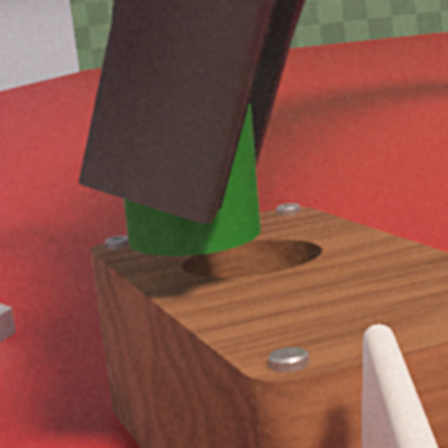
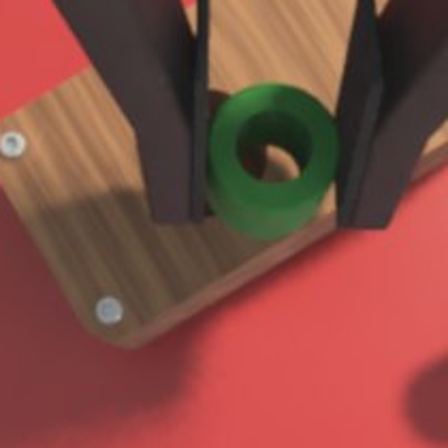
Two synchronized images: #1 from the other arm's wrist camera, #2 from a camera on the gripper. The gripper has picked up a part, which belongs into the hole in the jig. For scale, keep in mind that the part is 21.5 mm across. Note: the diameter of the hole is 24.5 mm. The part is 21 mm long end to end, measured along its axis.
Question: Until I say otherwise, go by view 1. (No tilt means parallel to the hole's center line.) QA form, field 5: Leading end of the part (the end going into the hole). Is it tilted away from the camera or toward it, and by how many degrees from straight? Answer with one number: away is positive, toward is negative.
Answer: 3°
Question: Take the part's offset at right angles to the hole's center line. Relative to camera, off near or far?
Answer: Near
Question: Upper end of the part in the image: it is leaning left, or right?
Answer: right
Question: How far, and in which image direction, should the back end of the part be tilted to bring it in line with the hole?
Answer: 2° to the left
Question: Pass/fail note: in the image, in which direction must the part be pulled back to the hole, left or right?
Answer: Right
